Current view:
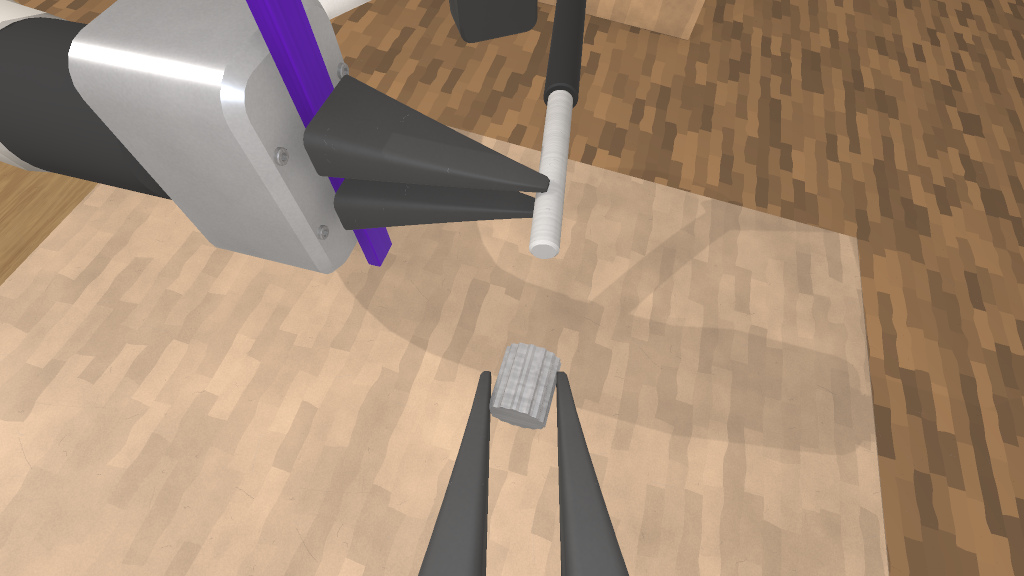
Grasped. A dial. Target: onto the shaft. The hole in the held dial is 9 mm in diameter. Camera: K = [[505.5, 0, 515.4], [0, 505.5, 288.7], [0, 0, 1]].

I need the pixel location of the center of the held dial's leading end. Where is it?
(533, 356)

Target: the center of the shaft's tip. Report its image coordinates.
(543, 251)

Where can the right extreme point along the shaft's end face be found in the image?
(556, 253)

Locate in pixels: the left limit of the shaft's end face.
(531, 250)

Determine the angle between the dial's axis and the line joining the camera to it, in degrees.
69

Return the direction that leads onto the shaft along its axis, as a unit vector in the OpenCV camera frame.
[0.12, -0.85, 0.52]

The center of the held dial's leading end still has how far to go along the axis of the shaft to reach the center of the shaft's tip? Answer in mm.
30.2 mm

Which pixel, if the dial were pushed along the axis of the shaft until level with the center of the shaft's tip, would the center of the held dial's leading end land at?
(544, 259)

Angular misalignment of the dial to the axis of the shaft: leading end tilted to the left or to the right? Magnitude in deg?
9 deg right

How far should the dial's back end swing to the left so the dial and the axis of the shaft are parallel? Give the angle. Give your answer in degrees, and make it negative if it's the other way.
-9

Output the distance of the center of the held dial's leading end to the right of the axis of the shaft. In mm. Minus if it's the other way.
0.3

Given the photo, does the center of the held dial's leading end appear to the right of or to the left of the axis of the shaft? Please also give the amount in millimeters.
0.3 mm right

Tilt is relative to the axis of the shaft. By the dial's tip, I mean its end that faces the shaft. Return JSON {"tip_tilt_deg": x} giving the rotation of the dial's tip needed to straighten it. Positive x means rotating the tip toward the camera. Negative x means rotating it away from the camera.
{"tip_tilt_deg": -2}

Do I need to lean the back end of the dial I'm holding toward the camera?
Yes.

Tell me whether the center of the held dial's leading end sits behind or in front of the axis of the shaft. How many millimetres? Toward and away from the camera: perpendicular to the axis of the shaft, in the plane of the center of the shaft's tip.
3.8 mm behind

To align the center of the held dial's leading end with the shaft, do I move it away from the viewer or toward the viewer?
Toward
